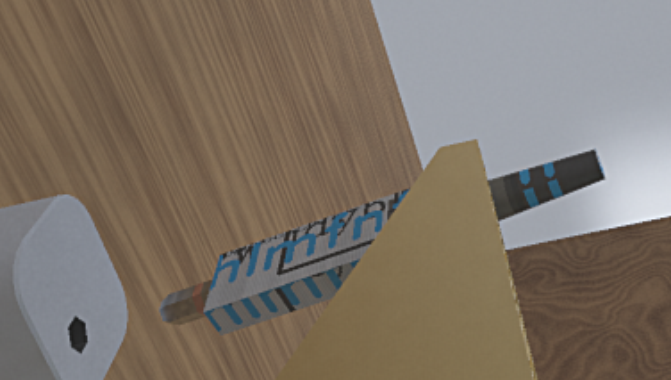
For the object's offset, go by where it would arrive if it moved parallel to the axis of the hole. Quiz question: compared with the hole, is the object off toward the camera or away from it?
Away from it
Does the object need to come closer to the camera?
Yes.
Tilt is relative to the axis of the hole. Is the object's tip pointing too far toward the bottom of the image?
Yes
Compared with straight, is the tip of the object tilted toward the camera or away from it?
The tip is tilted 6° away from the camera.
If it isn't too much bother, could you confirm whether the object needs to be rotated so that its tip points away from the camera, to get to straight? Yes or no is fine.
No
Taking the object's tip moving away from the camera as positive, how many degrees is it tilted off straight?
6°
